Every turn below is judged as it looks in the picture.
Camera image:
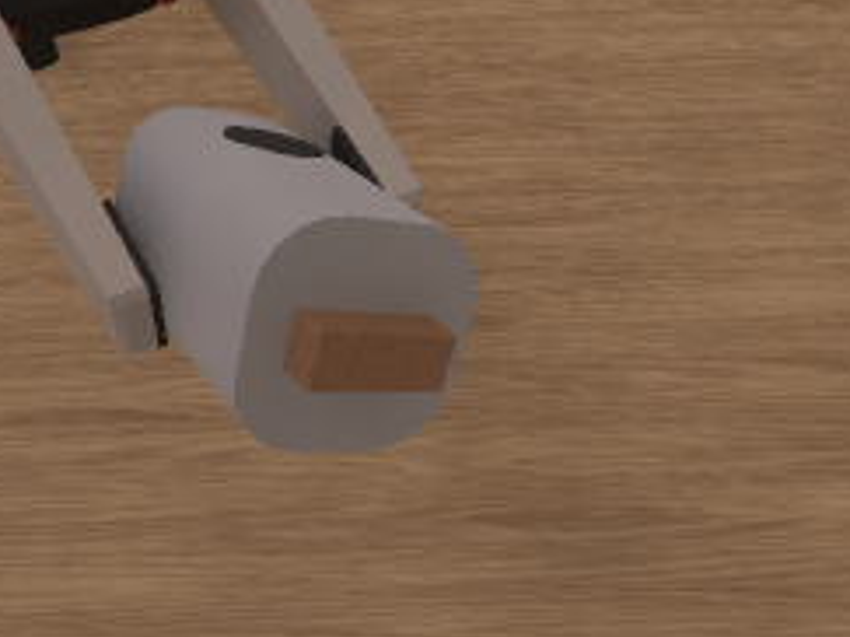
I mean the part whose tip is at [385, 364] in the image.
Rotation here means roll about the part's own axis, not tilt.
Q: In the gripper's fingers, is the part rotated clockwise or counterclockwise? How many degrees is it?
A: 24 degrees clockwise
